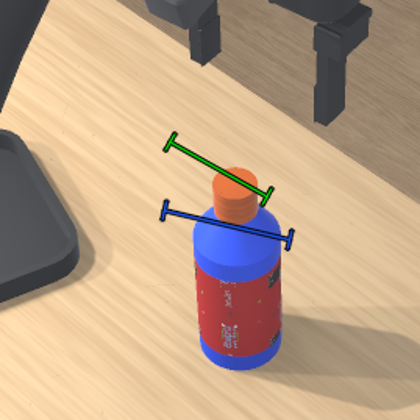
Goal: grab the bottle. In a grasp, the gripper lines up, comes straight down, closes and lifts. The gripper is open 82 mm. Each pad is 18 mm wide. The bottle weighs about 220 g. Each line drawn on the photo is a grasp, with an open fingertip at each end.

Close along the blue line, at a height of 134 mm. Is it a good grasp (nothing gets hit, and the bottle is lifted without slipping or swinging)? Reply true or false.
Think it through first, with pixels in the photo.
Open fingertips: (164, 210) and (289, 239)
Way in: clear.
The fingers overlap it by 18 mm from their tips.
They meet a corner or a slope.
That's too steep for friction to hold.
Answer: false
